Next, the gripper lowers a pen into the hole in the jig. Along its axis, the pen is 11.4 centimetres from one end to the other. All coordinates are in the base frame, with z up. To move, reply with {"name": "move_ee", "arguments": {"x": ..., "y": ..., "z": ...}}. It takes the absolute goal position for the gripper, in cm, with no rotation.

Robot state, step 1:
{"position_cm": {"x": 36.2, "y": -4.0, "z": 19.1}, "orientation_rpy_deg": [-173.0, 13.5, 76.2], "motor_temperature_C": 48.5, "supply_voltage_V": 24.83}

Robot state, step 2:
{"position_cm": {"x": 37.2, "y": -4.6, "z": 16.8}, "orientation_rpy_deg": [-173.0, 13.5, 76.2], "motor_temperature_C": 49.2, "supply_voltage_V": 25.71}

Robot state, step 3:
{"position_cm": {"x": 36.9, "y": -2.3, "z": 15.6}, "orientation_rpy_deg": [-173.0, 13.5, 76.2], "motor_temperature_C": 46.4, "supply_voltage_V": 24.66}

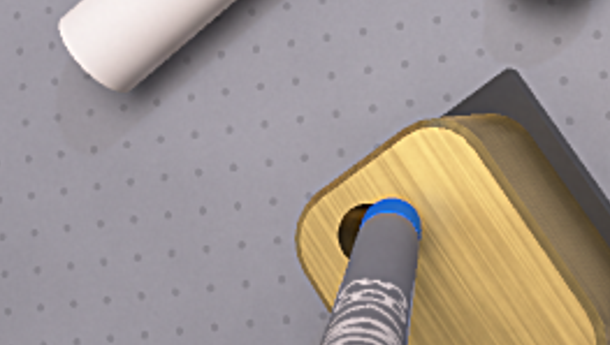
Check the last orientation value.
[-173.0, 13.5, 76.2]
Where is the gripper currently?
{"x": 36.9, "y": -2.3, "z": 15.6}
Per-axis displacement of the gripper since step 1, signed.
{"x": 0.7, "y": 1.7, "z": -3.5}
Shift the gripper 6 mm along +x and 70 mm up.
{"name": "move_ee", "arguments": {"x": 37.5, "y": -2.3, "z": 22.6}}
